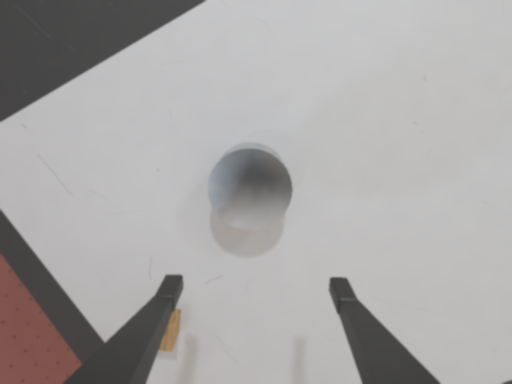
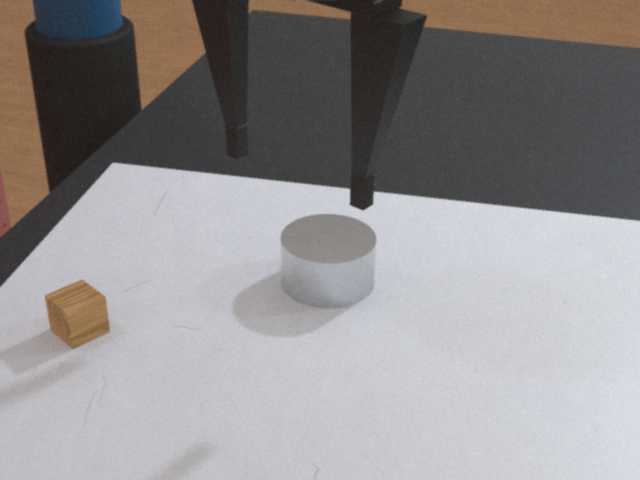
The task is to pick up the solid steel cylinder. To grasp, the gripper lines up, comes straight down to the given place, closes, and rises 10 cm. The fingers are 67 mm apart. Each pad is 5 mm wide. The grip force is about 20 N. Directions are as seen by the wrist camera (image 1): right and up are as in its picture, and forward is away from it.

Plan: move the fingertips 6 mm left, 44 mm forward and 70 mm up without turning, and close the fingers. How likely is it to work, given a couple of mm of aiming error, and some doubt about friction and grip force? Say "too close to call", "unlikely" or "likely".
unlikely

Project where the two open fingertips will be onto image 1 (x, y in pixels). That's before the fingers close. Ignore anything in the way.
(191, 144) and (302, 146)

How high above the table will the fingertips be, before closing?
13 mm
